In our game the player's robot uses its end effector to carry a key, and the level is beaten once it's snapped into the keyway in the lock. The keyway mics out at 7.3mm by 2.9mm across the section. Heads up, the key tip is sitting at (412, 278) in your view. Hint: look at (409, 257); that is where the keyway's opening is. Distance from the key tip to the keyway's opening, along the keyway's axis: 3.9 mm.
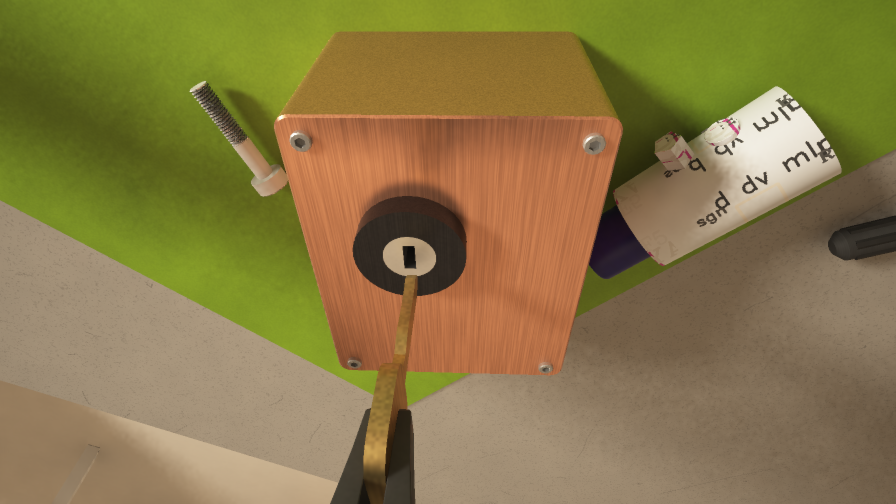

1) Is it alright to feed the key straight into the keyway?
Not yet. Shift the key 1 mm left and 3 mm towards the camera. Then guide it straight in.
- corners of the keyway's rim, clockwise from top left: (402, 245), (414, 245), (416, 268), (404, 268)
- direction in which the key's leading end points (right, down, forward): [0.05, -0.67, 0.74]
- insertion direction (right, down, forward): [0.04, -0.67, 0.74]
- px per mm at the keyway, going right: 4.2
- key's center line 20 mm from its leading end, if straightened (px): (403, 347)
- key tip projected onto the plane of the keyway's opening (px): (414, 266)
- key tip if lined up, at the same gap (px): (407, 268)
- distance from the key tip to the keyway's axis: 3 mm
